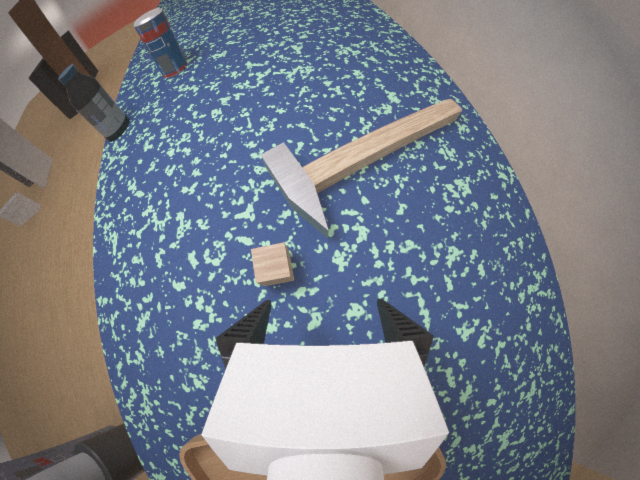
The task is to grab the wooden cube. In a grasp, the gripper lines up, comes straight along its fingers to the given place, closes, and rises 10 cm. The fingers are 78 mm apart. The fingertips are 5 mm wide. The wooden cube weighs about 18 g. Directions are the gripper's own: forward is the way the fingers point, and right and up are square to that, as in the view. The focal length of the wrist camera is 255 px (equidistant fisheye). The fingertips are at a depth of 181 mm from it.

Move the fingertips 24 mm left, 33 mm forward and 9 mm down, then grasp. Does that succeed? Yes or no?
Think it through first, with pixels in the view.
Open fingertips: (252, 290) and (341, 290)
Their height above the table: 26 mm
Way in: clear.
Between the pads: nothing. They close 8 mm short of it.
Answer: No
